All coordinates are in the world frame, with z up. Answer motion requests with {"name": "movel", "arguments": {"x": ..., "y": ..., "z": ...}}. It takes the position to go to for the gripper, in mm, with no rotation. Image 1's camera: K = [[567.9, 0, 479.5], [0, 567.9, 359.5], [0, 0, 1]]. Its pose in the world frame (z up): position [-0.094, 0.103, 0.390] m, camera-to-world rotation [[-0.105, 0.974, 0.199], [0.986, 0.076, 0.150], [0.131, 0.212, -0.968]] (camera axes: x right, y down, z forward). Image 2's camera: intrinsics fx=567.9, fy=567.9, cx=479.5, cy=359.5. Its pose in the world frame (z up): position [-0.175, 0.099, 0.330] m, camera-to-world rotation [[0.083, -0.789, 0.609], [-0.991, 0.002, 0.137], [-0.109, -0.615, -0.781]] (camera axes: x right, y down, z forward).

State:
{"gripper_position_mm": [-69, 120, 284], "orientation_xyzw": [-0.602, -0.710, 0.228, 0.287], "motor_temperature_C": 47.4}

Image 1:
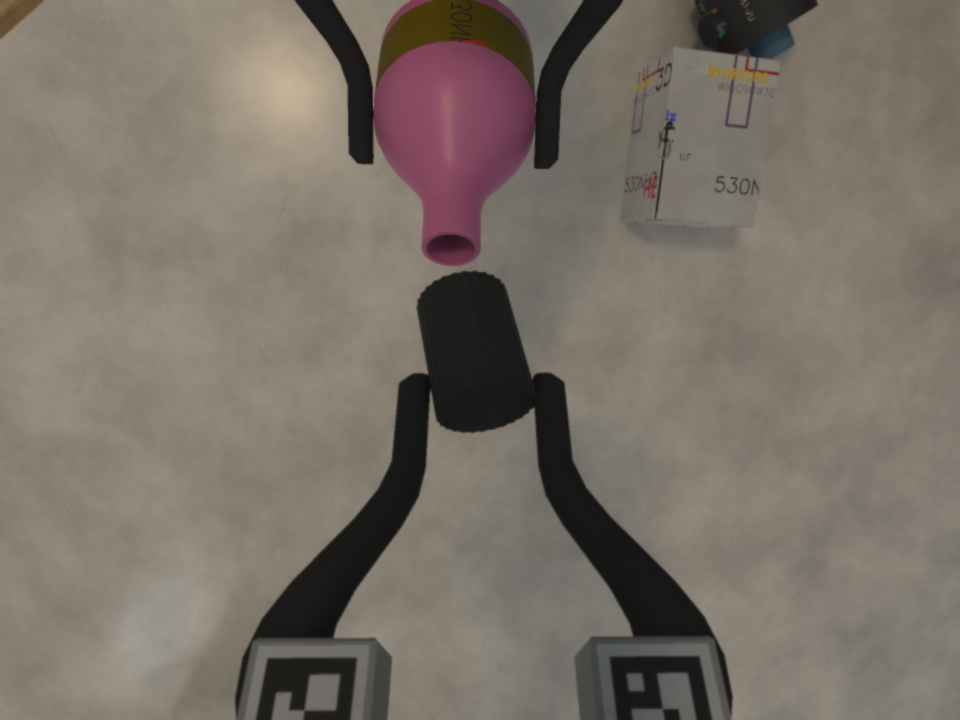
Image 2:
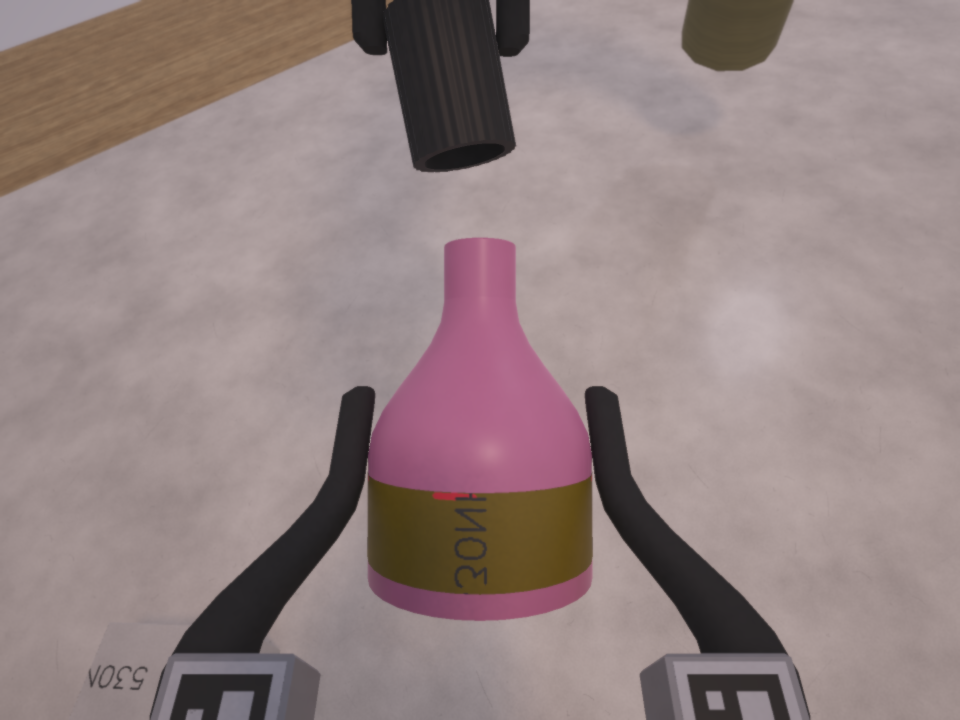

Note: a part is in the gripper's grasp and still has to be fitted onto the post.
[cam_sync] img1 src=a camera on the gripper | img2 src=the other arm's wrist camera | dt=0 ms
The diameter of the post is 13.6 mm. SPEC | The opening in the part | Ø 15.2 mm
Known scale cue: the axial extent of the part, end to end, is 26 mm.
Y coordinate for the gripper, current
120 mm

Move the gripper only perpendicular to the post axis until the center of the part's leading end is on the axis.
{"name": "movel", "arguments": {"x": -67, "y": 118, "z": 281}}

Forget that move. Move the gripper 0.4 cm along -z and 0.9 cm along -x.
{"name": "movel", "arguments": {"x": -78, "y": 120, "z": 280}}
